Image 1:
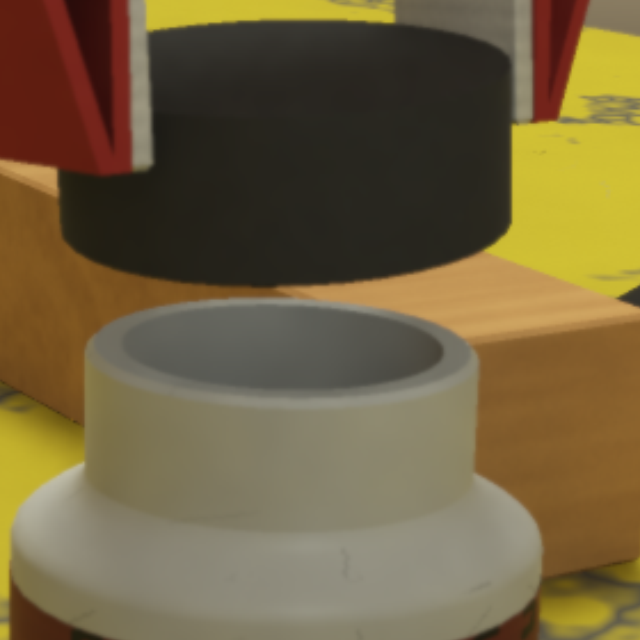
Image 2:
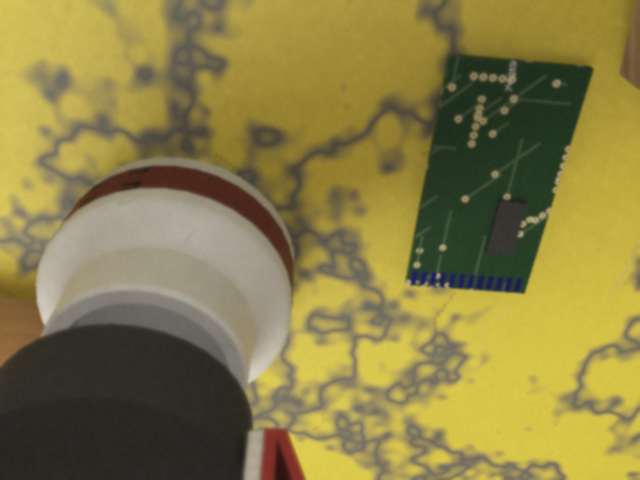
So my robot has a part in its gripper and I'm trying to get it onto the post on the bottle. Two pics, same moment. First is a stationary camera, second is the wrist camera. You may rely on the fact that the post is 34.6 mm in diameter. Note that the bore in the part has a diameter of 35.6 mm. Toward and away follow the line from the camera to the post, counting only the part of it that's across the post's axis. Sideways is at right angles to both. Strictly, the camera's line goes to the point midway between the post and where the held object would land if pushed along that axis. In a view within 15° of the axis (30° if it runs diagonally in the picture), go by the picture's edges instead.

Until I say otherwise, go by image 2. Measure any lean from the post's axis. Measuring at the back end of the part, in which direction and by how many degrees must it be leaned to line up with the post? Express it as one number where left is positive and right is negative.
+4°
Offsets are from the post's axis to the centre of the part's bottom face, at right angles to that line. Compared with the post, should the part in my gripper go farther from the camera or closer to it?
It should go closer to the camera.
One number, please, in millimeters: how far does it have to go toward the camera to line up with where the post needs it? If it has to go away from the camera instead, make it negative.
+1.0 mm
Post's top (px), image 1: [283, 345]
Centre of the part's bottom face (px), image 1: [287, 223]
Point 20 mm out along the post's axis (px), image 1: [289, 120]
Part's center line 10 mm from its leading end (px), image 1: [284, 111]
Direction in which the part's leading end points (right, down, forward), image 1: [0.00, 0.94, 0.35]
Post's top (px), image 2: [143, 372]
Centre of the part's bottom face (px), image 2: [122, 425]
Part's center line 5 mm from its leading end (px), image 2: [116, 451]
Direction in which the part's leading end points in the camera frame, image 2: [-0.07, -0.51, 0.86]
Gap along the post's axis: 10.7 mm
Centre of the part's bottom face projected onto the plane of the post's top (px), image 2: [139, 376]
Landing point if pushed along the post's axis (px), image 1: [284, 341]
